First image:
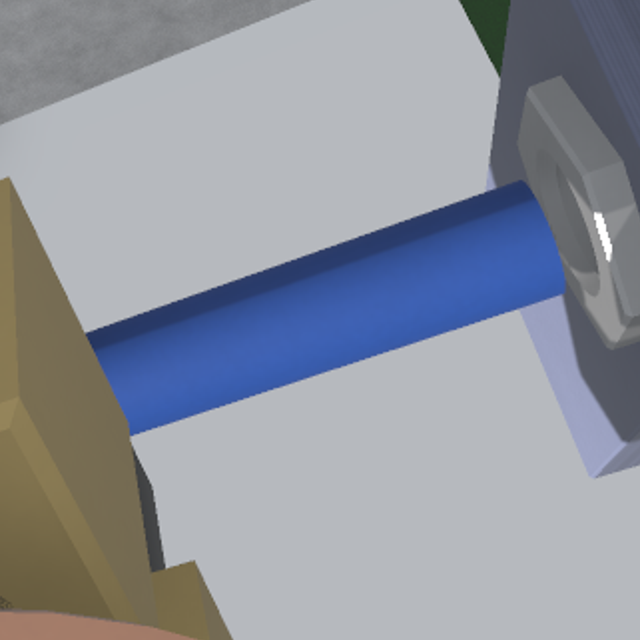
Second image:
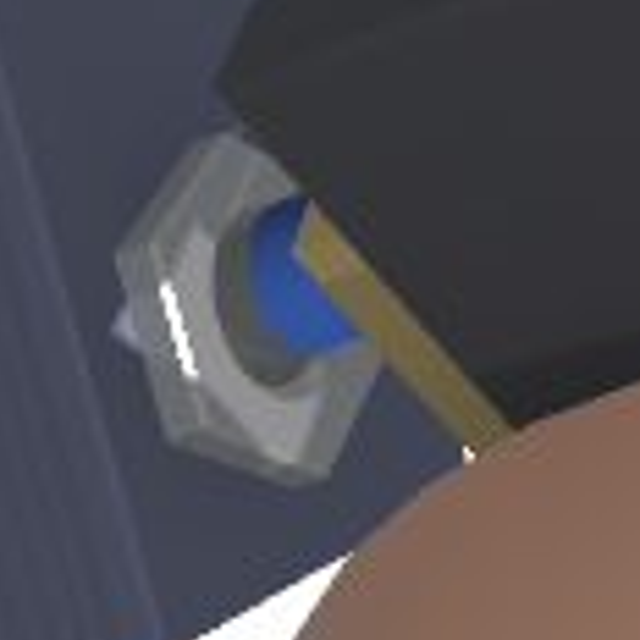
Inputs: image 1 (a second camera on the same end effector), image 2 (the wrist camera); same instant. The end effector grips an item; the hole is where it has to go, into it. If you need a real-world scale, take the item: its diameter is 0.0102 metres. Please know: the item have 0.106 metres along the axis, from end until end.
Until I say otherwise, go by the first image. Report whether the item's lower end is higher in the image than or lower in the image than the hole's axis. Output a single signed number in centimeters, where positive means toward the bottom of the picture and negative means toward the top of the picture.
0.04
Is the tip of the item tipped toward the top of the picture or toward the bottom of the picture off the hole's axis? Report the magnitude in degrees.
0 deg
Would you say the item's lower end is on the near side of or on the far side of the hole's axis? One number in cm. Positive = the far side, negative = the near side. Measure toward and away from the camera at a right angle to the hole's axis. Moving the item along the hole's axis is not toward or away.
0.11
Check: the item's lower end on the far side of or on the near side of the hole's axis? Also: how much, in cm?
far side, 0.11 cm
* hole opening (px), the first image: (566, 222)
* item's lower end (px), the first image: (540, 237)
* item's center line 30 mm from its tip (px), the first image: (199, 353)
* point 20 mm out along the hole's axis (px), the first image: (329, 303)
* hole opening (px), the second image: (279, 301)
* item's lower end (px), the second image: (299, 275)
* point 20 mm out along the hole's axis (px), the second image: (543, 213)
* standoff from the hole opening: 0.21 cm
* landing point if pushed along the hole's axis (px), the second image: (273, 284)
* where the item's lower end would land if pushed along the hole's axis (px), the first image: (566, 228)
